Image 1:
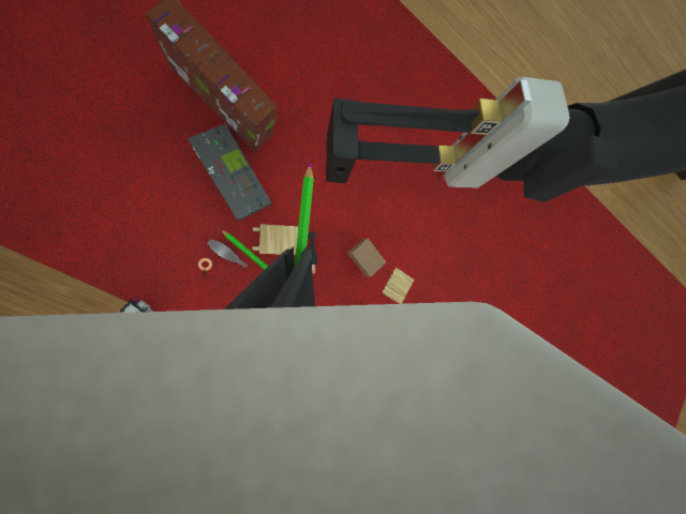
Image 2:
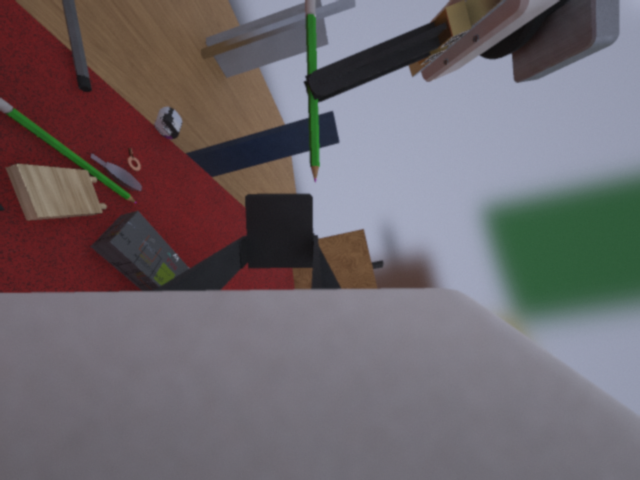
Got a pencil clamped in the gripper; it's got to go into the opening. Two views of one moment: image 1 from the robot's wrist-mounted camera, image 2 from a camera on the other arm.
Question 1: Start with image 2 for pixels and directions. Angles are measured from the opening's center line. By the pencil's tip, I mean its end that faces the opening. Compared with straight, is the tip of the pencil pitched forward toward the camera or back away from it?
The tip is pitched forward toward the camera.

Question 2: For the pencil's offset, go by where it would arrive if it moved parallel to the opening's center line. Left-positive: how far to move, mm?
23 mm

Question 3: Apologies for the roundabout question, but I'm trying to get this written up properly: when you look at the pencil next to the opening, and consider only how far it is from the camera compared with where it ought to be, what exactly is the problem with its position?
It's too far from the camera

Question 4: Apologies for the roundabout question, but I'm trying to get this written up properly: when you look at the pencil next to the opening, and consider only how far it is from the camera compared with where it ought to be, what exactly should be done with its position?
Move it closer to the camera
